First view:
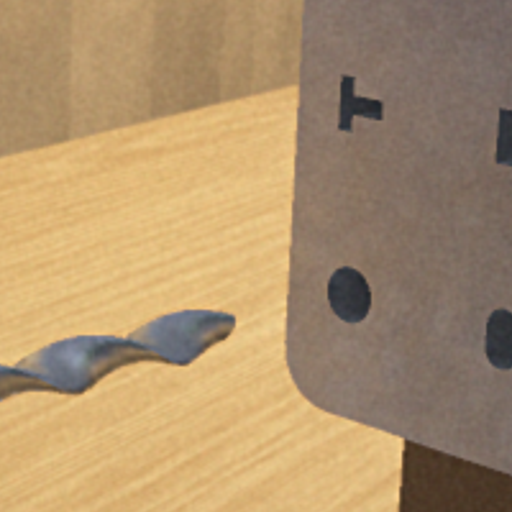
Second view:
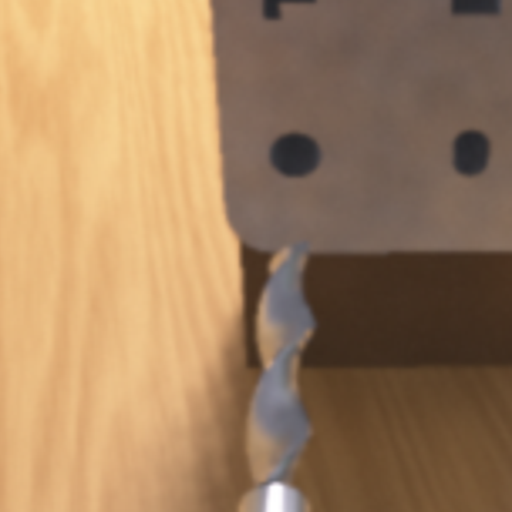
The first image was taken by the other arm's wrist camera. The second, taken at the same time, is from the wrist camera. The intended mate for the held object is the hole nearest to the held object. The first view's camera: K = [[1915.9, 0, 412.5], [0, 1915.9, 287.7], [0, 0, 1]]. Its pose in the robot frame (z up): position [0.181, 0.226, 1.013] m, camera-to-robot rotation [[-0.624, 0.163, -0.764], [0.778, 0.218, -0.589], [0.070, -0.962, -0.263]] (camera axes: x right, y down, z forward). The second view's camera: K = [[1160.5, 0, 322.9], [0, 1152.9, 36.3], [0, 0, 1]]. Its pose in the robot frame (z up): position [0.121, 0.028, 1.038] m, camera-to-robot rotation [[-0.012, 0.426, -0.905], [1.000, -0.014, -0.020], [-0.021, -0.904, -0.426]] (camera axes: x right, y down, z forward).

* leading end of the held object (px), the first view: [219, 329]
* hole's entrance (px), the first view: [349, 295]
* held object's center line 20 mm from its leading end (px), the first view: [129, 352]
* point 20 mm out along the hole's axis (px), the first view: [272, 314]
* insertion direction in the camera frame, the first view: [0.62, -0.16, 0.76]
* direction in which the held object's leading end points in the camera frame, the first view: [0.62, -0.16, 0.76]
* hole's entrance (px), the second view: [295, 155]
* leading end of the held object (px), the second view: [290, 257]
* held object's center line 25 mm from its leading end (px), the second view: [284, 358]
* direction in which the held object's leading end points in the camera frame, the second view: [0.01, -0.43, 0.90]
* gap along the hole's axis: 32.9 mm
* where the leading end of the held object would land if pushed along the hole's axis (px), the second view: [296, 155]
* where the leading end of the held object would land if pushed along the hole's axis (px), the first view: [350, 295]
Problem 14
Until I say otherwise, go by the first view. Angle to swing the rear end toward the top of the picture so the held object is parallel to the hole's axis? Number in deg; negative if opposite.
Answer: 0
